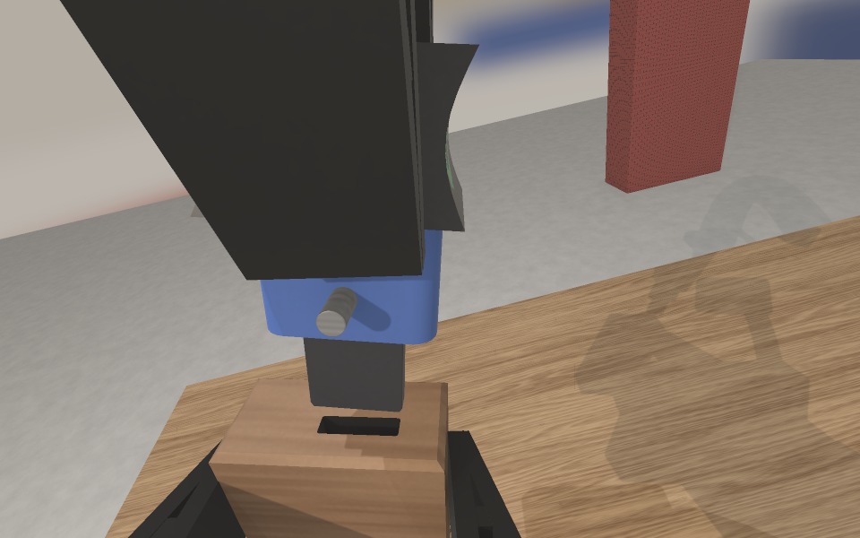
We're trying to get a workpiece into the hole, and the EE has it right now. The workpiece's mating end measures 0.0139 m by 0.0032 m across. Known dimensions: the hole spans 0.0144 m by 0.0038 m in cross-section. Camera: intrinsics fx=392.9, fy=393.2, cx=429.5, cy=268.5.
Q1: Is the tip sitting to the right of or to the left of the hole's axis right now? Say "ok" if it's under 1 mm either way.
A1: ok
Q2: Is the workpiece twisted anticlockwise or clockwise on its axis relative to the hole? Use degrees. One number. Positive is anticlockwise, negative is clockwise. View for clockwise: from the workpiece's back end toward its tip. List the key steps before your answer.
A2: Across its tip, its midline runs from [316, 398] to [401, 404]
Matched to the hole, that would run from [316, 398] to [401, 405]
So it's rolled about 0°
Final answer: 0
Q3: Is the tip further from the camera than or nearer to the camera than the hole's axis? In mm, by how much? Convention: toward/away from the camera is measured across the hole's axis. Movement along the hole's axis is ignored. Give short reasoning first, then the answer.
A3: Tip at [358, 401], hole at [359, 425]
Gap along the axis ≈ 11.1 mm
Pushed straight in, it lands at [366, 447]
Its miss has a component of 23.6 px nearer to the camera
Scale that way ≈ 4.84 px/mm
Offset = 23.6 / 4.84 = 4.9 mm
Final answer: Nearer, 4.9 mm
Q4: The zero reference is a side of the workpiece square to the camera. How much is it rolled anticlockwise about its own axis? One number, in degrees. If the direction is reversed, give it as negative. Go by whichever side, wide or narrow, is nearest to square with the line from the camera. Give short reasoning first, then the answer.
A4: Across its tip, its midline runs from [316, 398] to [401, 404]
Square to the camera, that would run from [314, 406] to [401, 396]
So it's rolled about 15° clockwise
Final answer: -15
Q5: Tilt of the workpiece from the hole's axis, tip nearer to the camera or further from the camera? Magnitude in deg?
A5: Nearer, 4°
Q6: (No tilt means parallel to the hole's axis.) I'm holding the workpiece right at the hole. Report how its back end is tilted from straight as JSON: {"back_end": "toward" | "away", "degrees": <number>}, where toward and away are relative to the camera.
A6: {"back_end": "away", "degrees": 4}
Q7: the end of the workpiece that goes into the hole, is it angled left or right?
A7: left
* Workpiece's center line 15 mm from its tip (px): [354, 318]
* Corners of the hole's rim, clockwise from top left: [322, 415], [400, 418], [398, 436], [316, 433]
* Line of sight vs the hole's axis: 40°
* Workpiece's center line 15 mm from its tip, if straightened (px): [344, 324]
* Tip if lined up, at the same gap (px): [350, 380]
